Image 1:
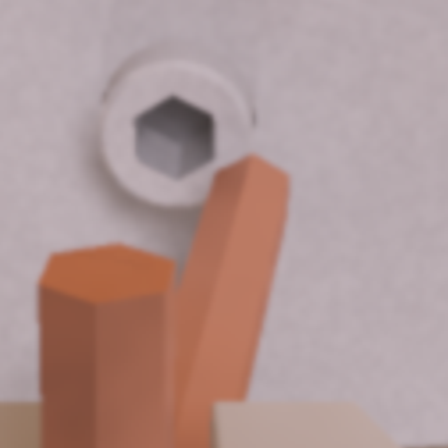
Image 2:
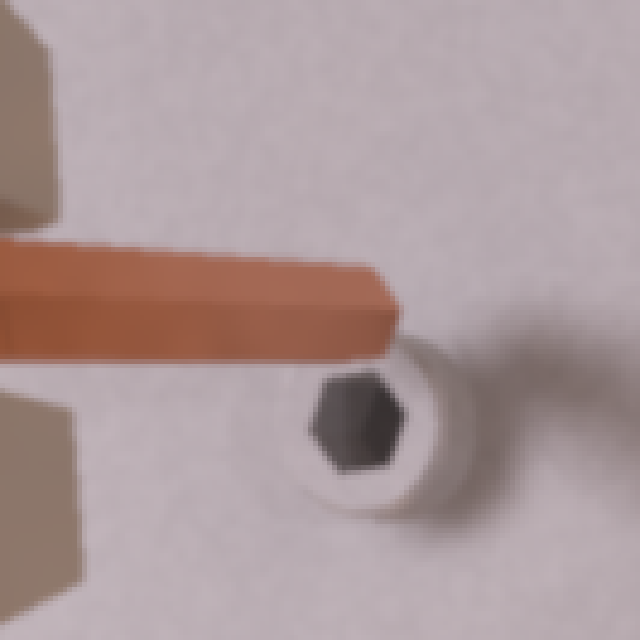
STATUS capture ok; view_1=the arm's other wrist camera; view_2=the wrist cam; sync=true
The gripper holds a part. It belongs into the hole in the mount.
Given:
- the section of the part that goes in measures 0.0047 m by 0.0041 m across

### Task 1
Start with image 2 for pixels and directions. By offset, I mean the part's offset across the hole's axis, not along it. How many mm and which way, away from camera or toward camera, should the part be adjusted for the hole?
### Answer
1 mm away from the camera.
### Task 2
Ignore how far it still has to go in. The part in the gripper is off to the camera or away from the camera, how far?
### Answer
To the camera, 1 mm.
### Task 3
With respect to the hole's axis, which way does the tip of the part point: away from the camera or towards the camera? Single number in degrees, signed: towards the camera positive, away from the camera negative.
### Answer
-1
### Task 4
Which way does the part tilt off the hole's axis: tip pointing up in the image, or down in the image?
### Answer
Up
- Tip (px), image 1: (252, 191)
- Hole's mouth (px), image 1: (174, 138)
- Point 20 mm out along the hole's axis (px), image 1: (152, 287)
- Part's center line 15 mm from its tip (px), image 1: (221, 307)
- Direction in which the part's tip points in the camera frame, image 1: [0.15, -0.50, 0.86]
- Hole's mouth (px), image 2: (357, 422)
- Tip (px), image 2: (357, 315)
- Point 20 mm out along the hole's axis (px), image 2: (139, 391)
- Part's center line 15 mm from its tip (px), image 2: (201, 309)
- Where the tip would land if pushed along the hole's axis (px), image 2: (385, 321)
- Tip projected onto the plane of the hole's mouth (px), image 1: (253, 171)
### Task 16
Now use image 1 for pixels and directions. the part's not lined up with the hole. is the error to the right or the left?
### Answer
to the right
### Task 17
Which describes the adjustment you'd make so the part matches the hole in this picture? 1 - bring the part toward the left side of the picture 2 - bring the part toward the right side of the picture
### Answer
1
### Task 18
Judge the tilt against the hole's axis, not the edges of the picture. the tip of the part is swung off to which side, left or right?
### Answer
right
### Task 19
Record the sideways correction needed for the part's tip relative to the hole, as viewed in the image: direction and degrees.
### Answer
Left, 5°
